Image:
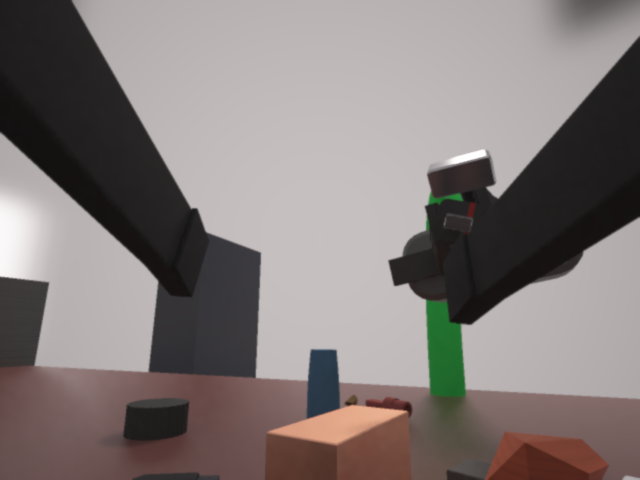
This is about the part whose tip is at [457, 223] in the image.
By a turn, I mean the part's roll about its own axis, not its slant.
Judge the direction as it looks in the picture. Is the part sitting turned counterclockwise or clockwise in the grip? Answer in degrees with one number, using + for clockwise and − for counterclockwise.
29
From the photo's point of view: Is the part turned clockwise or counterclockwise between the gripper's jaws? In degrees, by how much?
29 deg clockwise
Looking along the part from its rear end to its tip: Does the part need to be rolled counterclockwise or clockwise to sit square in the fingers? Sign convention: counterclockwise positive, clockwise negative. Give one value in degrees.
-29
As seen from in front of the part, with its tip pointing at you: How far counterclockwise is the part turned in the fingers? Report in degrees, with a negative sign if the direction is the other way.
-29
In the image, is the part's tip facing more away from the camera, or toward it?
Toward
